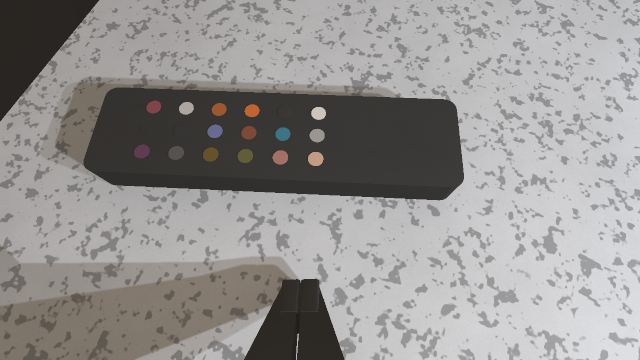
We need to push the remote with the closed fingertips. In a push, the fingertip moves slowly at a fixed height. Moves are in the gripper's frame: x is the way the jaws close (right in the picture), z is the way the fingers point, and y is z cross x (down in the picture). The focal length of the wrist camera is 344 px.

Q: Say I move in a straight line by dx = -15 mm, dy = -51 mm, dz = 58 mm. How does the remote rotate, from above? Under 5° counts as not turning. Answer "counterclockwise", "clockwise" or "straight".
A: straight
